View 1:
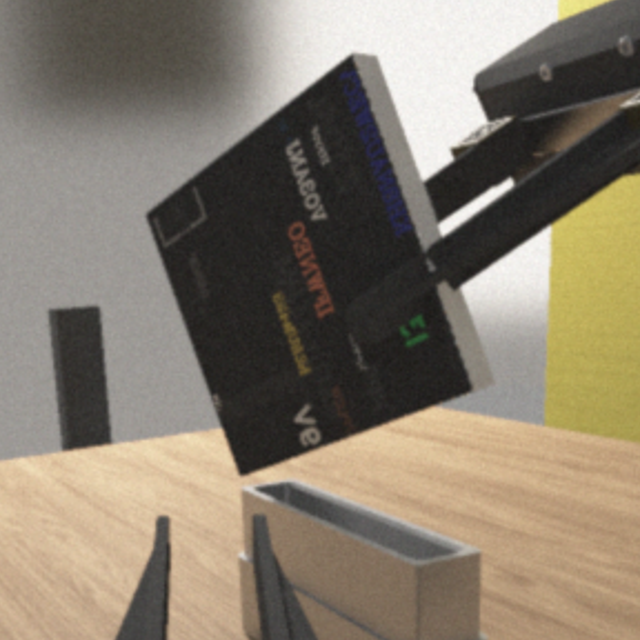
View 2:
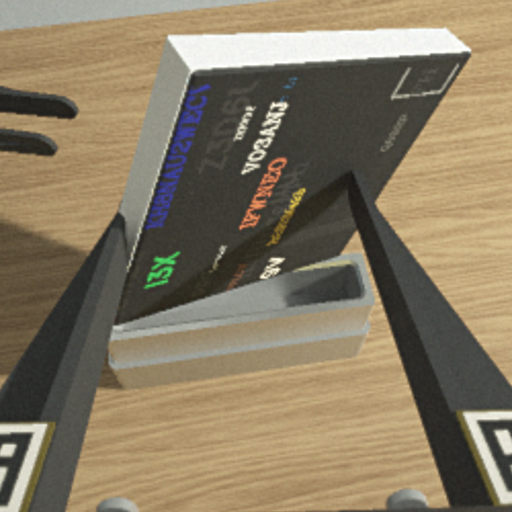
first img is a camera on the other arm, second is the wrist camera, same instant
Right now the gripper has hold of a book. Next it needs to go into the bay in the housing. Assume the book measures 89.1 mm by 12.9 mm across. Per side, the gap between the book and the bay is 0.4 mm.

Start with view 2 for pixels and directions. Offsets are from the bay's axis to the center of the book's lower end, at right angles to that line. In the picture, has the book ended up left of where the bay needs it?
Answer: Yes
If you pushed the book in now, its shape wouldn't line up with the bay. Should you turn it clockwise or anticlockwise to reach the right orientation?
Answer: Turn it clockwise.
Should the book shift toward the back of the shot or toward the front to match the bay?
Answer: Toward the back
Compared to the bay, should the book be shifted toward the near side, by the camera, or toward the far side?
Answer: Toward the far side, 2.6 mm.
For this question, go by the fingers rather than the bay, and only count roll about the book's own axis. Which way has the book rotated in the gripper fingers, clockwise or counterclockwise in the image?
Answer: Counterclockwise
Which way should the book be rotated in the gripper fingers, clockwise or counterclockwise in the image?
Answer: Clockwise
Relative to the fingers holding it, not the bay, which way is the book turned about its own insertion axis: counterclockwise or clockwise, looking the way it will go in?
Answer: Counterclockwise
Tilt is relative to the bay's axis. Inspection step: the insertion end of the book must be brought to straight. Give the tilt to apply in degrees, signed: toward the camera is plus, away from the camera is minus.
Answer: -11°
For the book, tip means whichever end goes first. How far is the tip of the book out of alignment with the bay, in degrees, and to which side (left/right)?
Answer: 19 degrees, left
